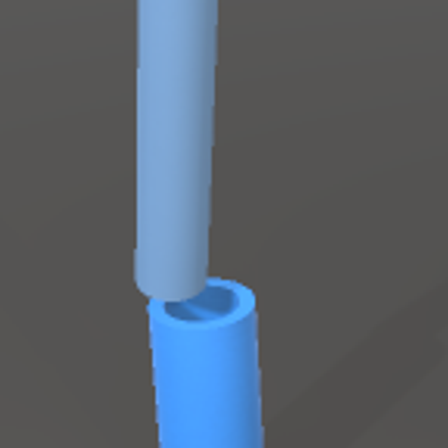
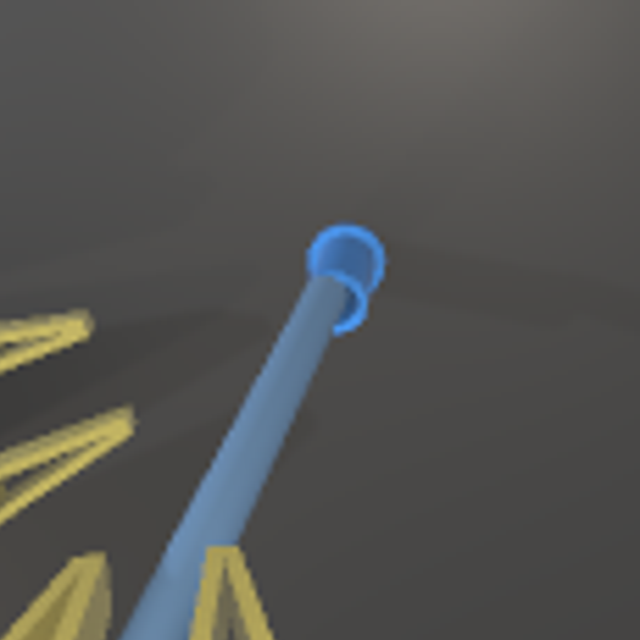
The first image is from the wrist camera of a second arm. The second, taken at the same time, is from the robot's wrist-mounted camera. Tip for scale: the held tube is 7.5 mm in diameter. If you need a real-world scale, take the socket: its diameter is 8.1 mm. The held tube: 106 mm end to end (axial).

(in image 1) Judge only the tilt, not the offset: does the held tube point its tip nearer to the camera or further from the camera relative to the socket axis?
further

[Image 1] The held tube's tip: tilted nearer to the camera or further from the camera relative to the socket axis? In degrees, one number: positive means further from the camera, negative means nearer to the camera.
11

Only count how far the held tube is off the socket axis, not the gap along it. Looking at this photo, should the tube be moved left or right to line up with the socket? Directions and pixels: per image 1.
It should be moved right.

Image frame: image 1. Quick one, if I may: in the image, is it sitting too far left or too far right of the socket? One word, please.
left

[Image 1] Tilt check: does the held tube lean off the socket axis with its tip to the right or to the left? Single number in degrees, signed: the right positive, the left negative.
-5
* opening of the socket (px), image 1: (201, 303)
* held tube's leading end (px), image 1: (171, 279)
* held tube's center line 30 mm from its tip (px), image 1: (177, 35)
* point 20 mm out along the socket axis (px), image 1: (189, 131)
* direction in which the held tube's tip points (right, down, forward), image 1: [-0.11, 0.81, 0.57]
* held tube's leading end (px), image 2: (326, 294)
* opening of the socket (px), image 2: (335, 303)
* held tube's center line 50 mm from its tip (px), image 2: (247, 455)
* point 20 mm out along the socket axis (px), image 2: (325, 341)
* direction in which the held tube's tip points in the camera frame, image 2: [0.19, -0.41, 0.89]
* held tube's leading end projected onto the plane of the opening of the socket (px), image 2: (328, 288)
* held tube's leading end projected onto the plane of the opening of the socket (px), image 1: (173, 305)
